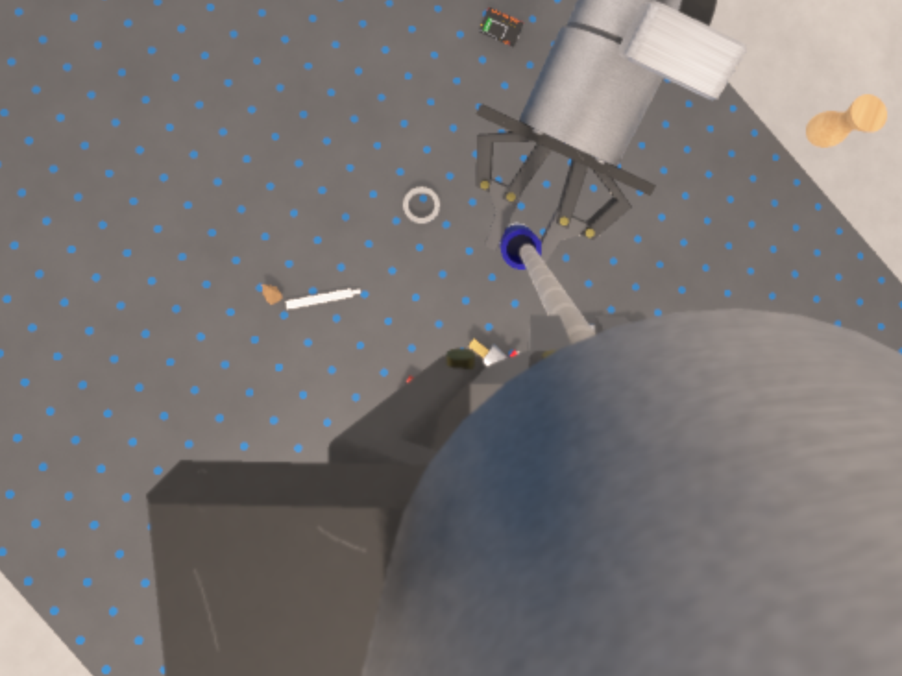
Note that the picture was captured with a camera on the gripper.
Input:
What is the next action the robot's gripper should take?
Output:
It's lined up and straight, so guide it straight in.

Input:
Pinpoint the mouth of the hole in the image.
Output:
[521, 249]

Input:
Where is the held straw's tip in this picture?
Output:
[527, 252]

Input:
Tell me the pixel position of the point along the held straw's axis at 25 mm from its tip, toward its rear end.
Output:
[531, 259]

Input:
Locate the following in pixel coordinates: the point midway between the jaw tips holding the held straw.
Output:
[576, 338]

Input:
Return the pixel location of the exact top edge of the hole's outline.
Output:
[521, 234]

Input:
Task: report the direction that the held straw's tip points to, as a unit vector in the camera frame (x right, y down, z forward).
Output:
[-0.01, -0.11, 0.99]

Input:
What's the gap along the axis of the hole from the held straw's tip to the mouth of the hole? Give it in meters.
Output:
Hard to tell when looking along the axis: roughly 0.0000 to 0.0200 m. A look from the side would help.

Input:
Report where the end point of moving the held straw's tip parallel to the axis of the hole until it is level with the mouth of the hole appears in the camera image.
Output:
[526, 249]

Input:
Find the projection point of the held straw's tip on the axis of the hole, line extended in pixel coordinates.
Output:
[522, 251]
